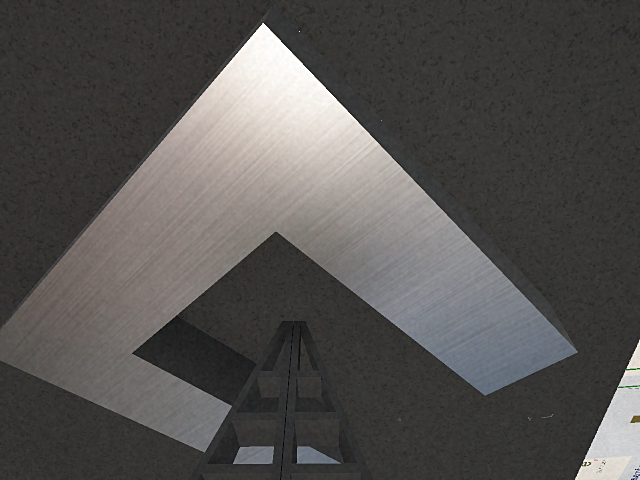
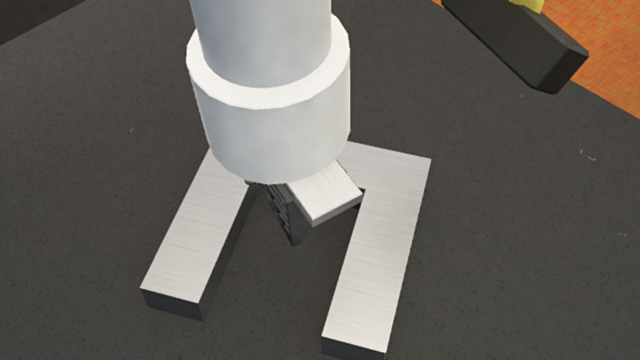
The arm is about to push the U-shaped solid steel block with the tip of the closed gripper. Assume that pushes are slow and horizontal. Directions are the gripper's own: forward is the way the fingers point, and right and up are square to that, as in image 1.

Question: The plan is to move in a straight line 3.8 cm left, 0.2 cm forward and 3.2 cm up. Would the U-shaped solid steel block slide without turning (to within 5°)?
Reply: Yes.
